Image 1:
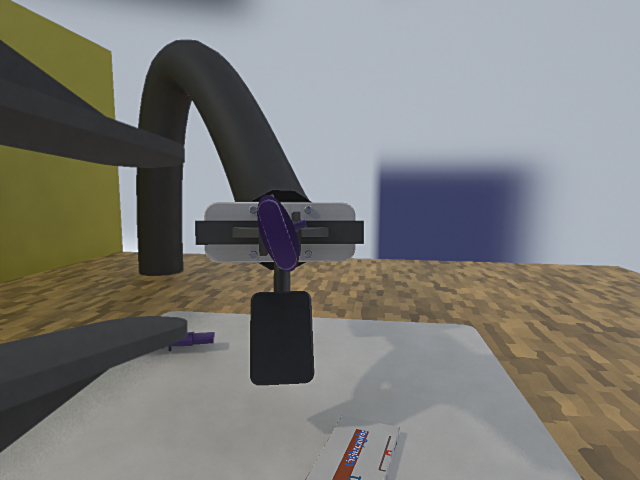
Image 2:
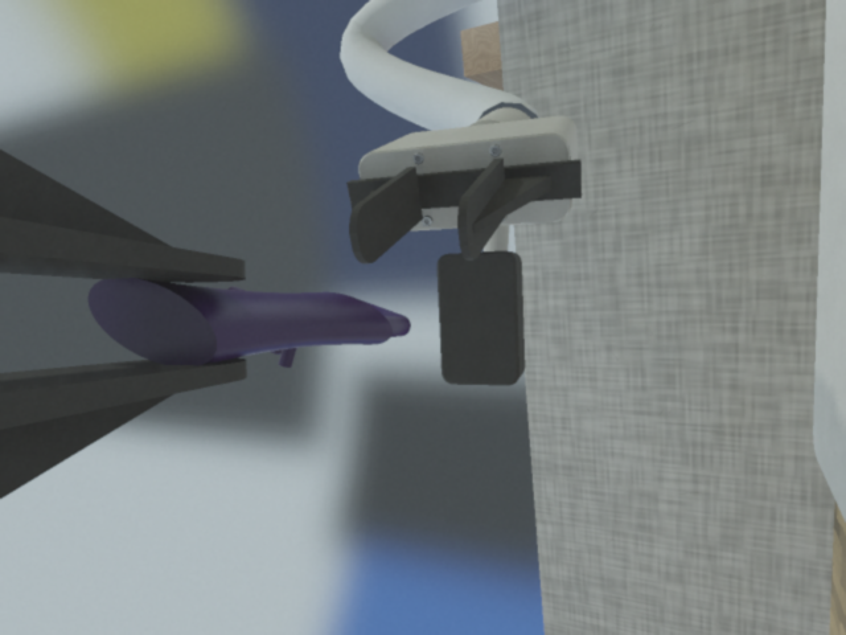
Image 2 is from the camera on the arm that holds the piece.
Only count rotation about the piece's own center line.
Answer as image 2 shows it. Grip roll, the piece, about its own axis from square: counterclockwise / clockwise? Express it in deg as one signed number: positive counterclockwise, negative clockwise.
-19

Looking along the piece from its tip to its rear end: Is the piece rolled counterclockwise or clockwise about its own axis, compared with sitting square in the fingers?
counterclockwise

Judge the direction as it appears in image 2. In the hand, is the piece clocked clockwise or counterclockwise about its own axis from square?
clockwise

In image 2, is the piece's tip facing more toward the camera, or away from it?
away

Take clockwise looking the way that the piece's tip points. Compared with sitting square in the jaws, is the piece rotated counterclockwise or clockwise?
clockwise
